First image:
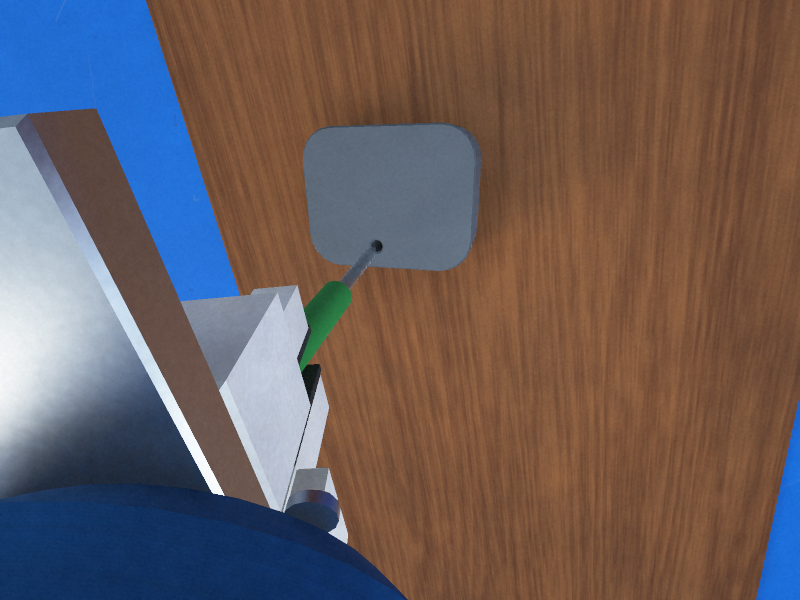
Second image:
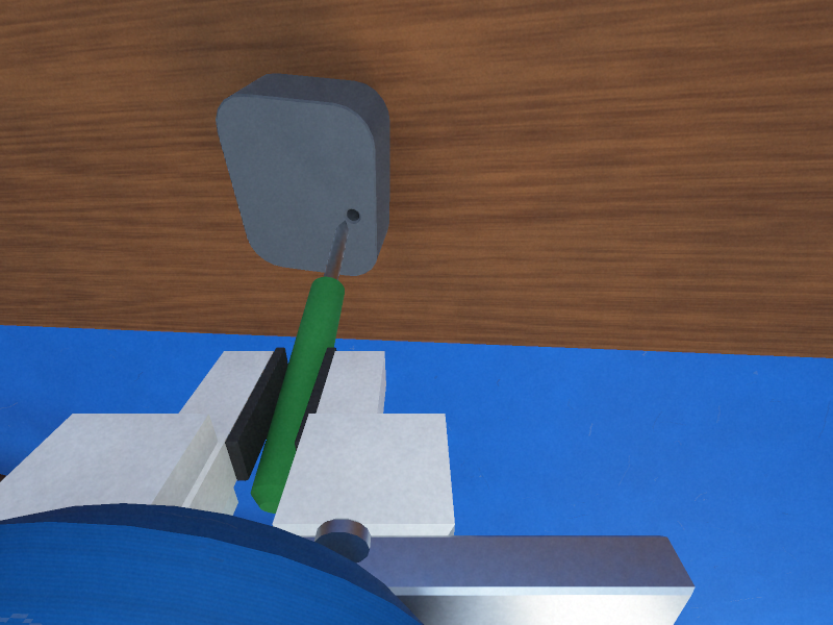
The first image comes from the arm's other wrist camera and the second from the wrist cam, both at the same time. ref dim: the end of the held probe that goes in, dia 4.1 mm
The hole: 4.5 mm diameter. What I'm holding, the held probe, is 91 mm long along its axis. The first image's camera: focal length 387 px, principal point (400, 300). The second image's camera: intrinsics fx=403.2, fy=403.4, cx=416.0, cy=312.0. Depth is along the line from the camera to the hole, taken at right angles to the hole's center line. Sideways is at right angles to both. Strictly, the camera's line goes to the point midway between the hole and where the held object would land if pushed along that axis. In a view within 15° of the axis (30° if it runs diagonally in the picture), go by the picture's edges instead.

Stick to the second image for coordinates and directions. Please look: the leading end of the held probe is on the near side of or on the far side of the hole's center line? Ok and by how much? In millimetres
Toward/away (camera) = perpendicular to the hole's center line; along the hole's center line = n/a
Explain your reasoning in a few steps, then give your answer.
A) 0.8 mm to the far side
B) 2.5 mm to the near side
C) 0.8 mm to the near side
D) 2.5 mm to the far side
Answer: The second image: tip at (344, 220), hole at (352, 216)
The first image: tip at (374, 247), hole at (376, 246)
Let g be the gap along the axis, d the offset away from the second image's camera, and s the offset to the right in the second image
s ≈ -1.5 mm
In the second image it looks 2.6 mm out along the axis: 0.56 g + 0.83 d + 0.01 s = 2.6
In the first image it looks 0.1 mm across the axis (down is positive): -0.9 d + 0.43 s = 0.1
Solving: g = 5.9 mm, d = -0.8 mm
Final answer: C

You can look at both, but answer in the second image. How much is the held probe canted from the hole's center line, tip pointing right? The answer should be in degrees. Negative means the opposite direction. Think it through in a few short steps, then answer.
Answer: Tip at (344, 220)
50 mm back along its center line: (318, 330)
If it were straight, that would be at (288, 327)
The difference has a component of 27.4 px right
At about 4.27 px/mm, that's 27.4 / 4.27 = 6.4 mm
Its rear end leans asin(6.4 / 50) = 7° that way, so its tip points left
Final answer: -7

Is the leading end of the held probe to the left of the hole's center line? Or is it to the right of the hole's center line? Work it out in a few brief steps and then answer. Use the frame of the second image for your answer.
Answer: Tip at (344, 220), hole at (352, 216)
Gap along the axis ≈ 5.7 mm
Pushed straight in, it lands at (349, 212)
Its miss has a component of 4.4 px left
Scale that way ≈ 3.03 px/mm
Offset = 4.4 / 3.03 = 1.5 mm
Final answer: Left
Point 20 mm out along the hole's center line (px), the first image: (357, 261)
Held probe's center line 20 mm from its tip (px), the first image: (355, 271)
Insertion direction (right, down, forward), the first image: [0.26, -0.36, 0.90]
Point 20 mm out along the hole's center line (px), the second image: (335, 249)
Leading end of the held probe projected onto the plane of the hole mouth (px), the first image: (379, 244)
